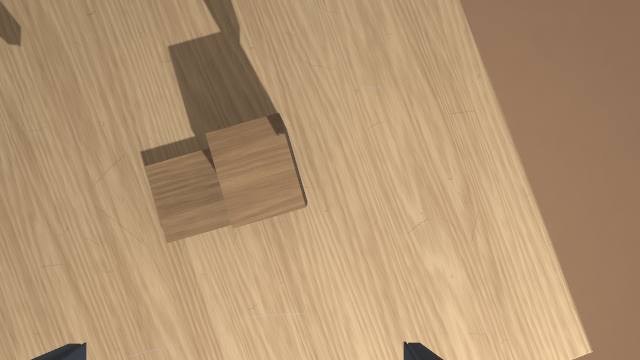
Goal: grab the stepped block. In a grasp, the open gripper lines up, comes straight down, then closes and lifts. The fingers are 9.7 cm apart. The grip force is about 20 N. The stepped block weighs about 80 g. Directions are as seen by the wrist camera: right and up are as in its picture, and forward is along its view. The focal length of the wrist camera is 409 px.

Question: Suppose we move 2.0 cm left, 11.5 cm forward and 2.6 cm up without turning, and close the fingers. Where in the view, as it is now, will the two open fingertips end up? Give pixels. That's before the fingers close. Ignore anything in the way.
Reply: [164, 228] and [330, 228]

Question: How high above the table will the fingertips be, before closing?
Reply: 2.0 cm

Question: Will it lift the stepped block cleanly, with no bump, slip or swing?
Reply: No
